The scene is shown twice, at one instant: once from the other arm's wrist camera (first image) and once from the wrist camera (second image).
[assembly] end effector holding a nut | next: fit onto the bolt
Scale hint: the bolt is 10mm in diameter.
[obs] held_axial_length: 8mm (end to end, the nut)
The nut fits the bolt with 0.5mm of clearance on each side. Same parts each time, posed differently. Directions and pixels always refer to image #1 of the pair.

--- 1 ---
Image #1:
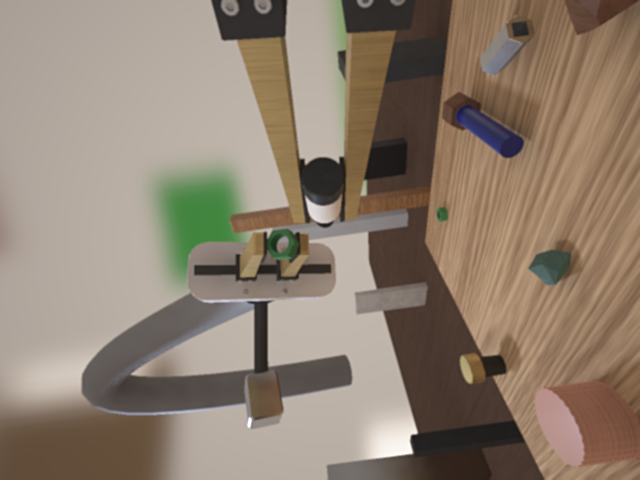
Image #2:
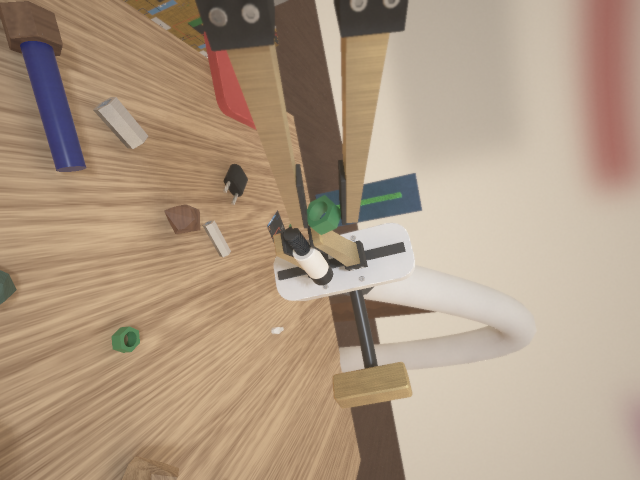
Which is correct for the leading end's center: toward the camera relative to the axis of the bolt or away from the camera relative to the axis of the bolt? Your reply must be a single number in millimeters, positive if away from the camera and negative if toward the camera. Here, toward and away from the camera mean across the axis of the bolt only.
-0.9

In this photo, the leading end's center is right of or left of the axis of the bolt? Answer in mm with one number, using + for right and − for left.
-27.6
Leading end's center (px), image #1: [279, 243]
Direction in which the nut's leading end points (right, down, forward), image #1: [-0.30, -0.19, -0.93]

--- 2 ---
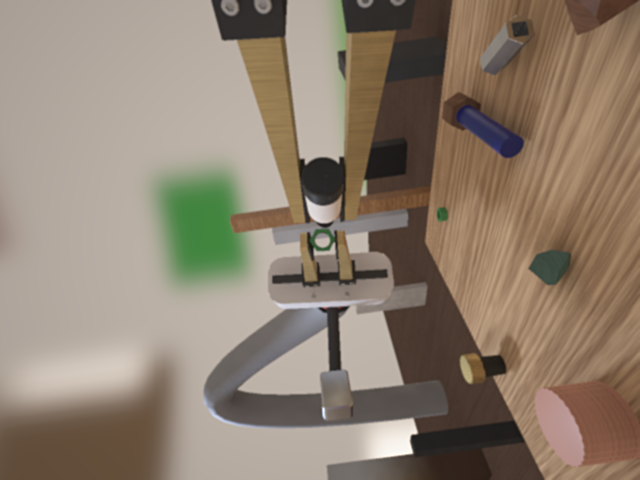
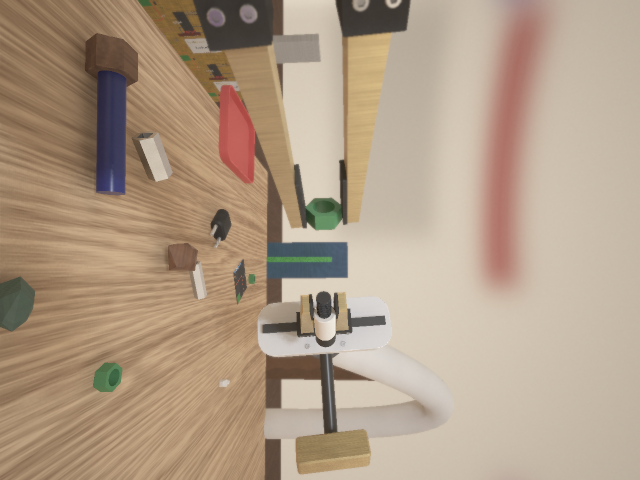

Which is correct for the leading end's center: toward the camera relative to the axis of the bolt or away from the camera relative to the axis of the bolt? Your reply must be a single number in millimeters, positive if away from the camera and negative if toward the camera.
3.4

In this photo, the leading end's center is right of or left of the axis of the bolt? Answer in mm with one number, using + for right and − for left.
-2.2
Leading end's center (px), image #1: [322, 239]
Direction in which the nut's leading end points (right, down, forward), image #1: [0.02, -0.07, -1.00]

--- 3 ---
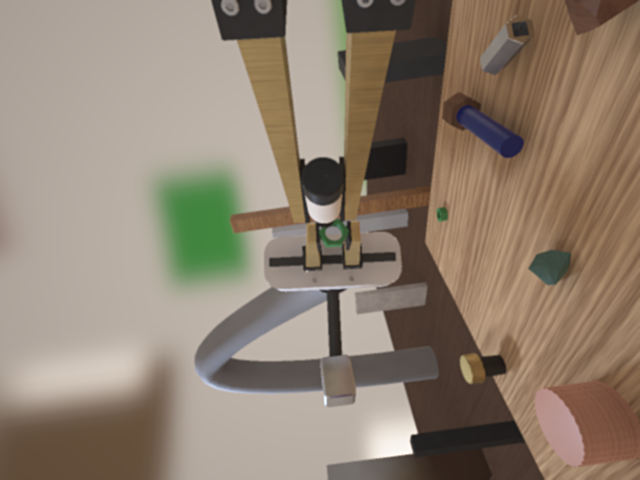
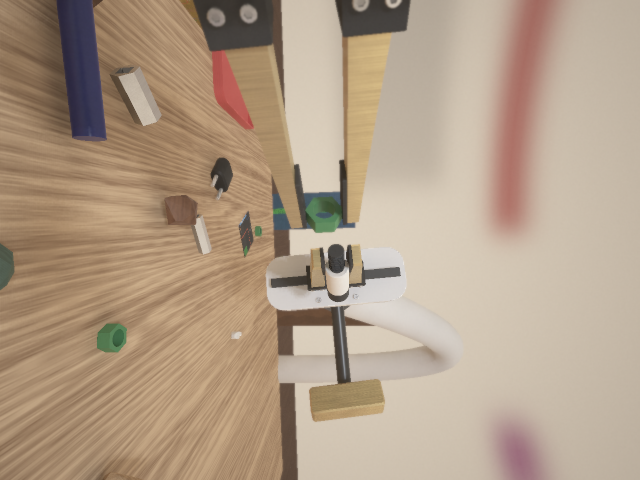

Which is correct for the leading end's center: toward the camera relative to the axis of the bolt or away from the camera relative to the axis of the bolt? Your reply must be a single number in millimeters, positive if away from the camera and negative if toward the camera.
0.5

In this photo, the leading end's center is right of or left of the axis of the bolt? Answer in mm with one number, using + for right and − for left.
5.3
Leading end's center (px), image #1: [334, 231]
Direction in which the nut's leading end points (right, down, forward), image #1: [0.05, -0.22, -0.97]

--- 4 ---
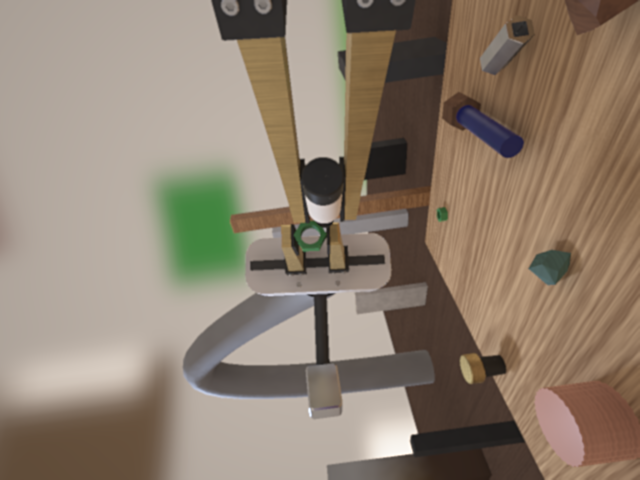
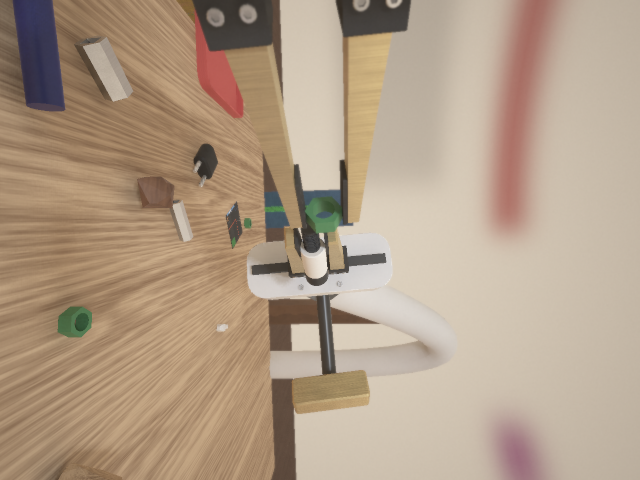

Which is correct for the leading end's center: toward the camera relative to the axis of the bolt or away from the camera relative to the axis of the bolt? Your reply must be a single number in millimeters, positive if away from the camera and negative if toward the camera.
-4.1

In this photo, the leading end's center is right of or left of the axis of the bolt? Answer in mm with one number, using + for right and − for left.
-9.0
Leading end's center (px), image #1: [310, 234]
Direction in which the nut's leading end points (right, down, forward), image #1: [-0.03, -0.21, -0.98]

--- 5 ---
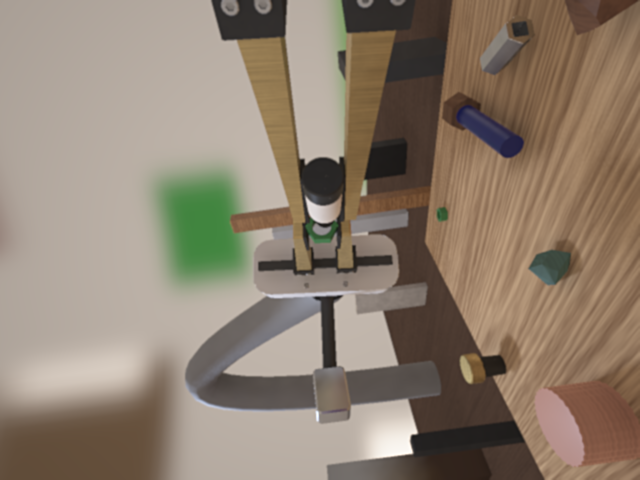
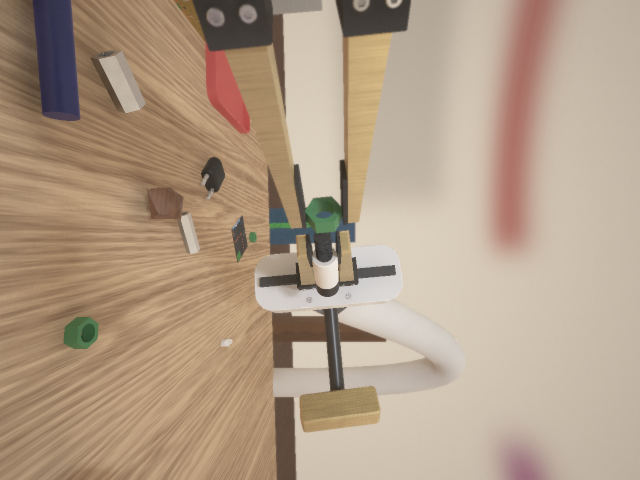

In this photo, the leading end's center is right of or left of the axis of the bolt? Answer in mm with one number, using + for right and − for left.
-1.9
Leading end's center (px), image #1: [321, 225]
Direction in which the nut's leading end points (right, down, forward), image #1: [-0.03, -0.26, -0.96]
